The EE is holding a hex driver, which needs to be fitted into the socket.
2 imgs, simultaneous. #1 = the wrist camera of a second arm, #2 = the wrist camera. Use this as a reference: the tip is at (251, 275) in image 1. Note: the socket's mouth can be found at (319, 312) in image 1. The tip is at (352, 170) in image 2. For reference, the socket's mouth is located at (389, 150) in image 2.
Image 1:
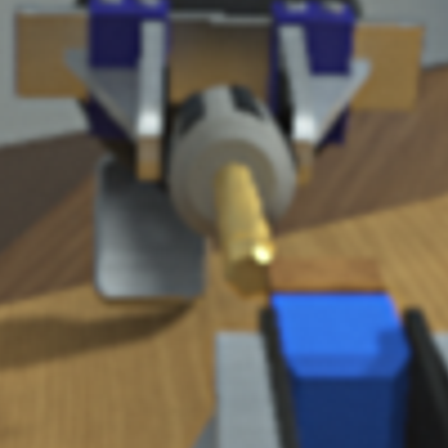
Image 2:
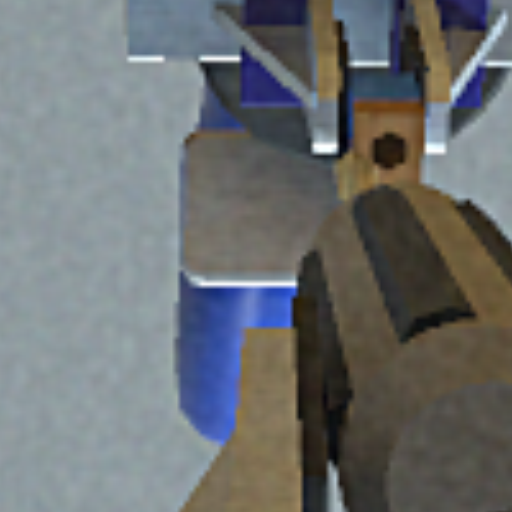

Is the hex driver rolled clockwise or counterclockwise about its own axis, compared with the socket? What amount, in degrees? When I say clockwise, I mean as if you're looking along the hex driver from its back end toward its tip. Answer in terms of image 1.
12° counterclockwise
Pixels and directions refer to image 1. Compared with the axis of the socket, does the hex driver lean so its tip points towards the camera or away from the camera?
Towards
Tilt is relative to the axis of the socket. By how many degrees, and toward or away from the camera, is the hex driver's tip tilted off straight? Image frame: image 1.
10 degrees, toward the camera.
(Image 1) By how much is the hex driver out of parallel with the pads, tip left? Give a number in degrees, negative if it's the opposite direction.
1
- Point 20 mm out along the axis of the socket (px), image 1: (304, 243)
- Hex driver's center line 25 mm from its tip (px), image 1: (243, 236)
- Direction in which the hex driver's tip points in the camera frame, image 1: [-0.01, 0.28, -0.96]
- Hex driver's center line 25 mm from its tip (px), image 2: (364, 197)
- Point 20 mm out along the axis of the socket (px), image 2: (399, 194)
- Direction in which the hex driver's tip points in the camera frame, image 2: [-0.04, -0.28, 0.96]
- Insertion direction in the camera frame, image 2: [-0.03, -0.44, 0.90]
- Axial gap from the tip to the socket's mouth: 11.8 mm
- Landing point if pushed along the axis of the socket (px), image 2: (348, 146)
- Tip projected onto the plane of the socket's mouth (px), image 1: (256, 319)
